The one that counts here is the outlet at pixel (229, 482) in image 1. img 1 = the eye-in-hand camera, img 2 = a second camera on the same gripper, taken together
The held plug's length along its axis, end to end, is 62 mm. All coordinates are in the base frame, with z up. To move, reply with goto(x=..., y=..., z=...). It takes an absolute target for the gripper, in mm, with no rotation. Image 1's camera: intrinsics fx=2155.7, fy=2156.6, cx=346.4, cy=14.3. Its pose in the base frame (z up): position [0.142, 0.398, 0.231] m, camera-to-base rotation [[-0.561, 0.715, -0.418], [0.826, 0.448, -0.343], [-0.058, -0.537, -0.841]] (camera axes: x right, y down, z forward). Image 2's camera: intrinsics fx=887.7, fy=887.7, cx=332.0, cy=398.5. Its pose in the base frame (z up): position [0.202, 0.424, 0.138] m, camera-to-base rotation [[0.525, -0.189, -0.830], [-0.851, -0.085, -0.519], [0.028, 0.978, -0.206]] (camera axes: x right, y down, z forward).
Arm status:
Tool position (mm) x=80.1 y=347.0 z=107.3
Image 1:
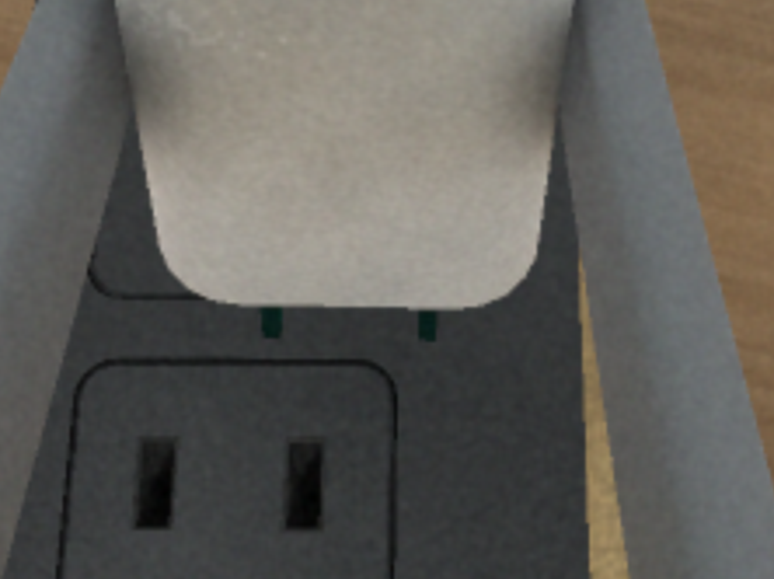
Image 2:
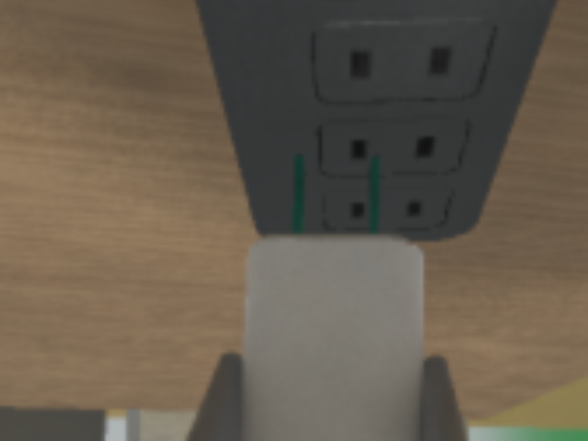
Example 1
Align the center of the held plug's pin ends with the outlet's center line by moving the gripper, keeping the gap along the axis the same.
goto(x=95.3, y=344.1, z=107.3)
